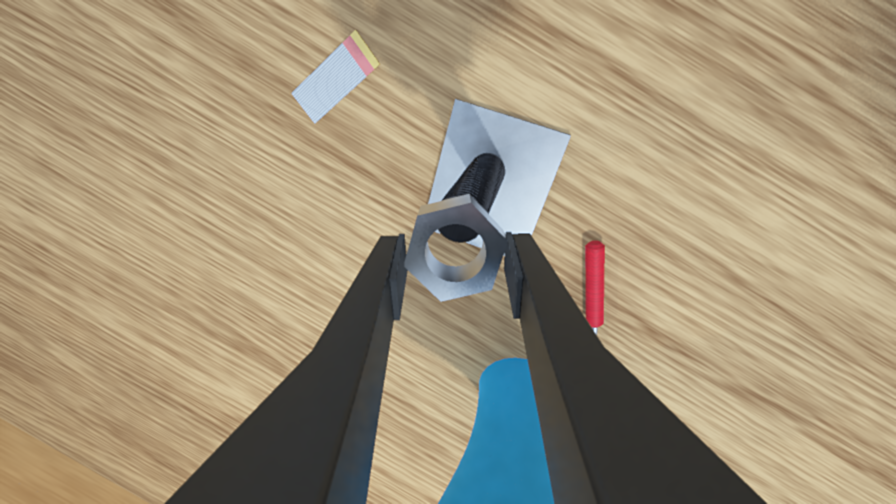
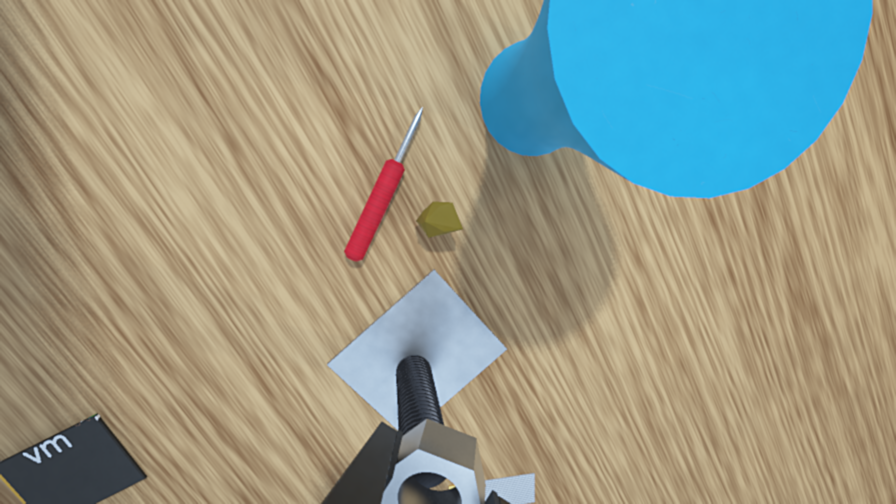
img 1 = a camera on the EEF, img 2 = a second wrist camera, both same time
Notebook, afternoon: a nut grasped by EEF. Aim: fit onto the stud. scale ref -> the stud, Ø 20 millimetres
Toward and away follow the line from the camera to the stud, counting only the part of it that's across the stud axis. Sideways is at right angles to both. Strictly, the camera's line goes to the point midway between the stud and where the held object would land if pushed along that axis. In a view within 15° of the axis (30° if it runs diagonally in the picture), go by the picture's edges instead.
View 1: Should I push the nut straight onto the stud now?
No. Swing the nut's tail end 7° left and 13° to the far side, pivoting on its leading end. Move the nut 2.7 mm left and 5.3 mm to the near side. Then guide it straight on.
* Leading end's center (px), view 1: (455, 240)
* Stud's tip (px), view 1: (458, 220)
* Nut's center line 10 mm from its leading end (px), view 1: (455, 247)
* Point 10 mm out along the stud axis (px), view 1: (452, 230)
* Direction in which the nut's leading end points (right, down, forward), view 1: [0.01, -0.30, 0.95]
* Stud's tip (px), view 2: (426, 467)
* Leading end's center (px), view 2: (437, 464)
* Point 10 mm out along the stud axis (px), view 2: (429, 487)
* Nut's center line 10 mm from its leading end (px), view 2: (432, 484)
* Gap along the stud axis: 5.4 mm
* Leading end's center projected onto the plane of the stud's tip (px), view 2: (435, 454)
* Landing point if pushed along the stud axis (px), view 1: (458, 234)
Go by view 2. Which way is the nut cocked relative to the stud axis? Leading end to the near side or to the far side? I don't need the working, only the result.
Far side
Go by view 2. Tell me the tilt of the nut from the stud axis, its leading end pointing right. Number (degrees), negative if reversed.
15
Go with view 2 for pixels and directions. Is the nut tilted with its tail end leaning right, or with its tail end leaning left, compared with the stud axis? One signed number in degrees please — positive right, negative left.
-15
